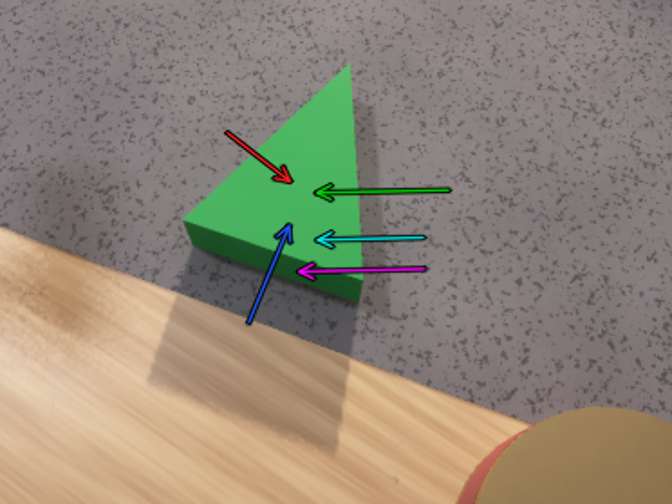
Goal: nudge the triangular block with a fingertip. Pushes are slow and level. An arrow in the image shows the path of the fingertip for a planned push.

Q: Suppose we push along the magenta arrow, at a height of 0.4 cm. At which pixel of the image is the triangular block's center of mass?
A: (300, 195)

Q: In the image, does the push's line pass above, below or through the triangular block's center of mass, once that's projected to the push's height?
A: Below it

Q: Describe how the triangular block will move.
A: It slides, and turns clockwise by about 50° (seen from above).
